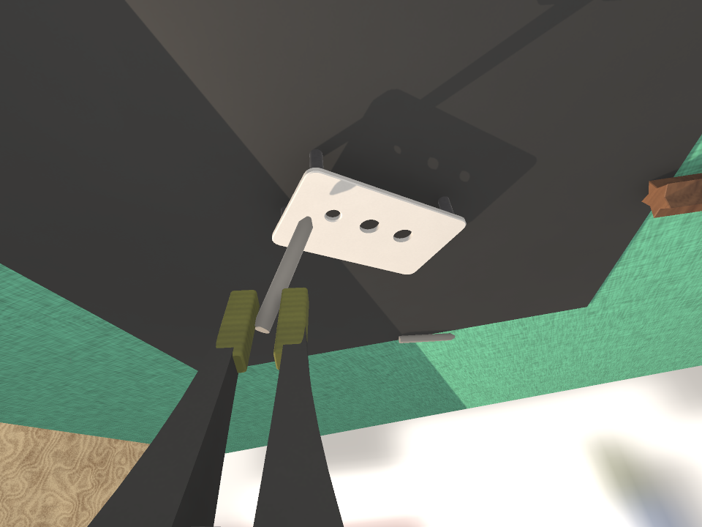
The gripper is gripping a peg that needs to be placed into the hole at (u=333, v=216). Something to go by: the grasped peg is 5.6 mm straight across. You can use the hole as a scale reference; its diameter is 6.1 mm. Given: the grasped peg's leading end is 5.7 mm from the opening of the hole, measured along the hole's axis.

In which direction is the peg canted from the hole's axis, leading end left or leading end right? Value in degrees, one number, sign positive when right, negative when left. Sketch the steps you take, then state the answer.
Leading end at (308, 218)
30 mm back along its center line: (278, 288)
If it were straight, that would be at (310, 287)
The difference has a component of 33.5 px left
At about 3.1 px/mm, that's 33.5 / 3.1 = 10.8 mm
Its rear end leans asin(10.8 / 30) = 21° that way, so its leading end points right
=> 21
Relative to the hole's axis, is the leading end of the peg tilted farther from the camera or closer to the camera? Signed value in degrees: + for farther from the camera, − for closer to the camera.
-6
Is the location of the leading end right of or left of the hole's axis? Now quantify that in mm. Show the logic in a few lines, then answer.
Leading end at (308, 218), hole at (333, 216)
Gap along the axis ≈ 5.7 mm
Pushed straight in, it lands at (308, 206)
Its miss has a component of 24.4 px left
Scale that way ≈ 2.61 px/mm
Offset = 24.4 / 2.61 = 9.3 mm
=> Left, 9.3 mm
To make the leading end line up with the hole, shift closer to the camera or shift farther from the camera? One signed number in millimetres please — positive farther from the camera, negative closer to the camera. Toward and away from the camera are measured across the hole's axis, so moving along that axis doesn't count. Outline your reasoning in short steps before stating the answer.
Leading end at (308, 218), hole at (333, 216)
Gap along the axis ≈ 5.7 mm
Pushed straight in, it lands at (308, 206)
Its miss has a component of 10.4 px closer to the camera
Scale that way ≈ 1.8 px/mm
Offset = 10.4 / 1.8 = 5.8 mm
=> 5.8
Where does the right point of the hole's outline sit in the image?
(341, 215)
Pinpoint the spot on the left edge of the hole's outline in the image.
(325, 216)
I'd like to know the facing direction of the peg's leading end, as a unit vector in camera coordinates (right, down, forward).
[0.28, -0.83, 0.48]
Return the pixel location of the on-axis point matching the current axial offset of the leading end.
(334, 227)
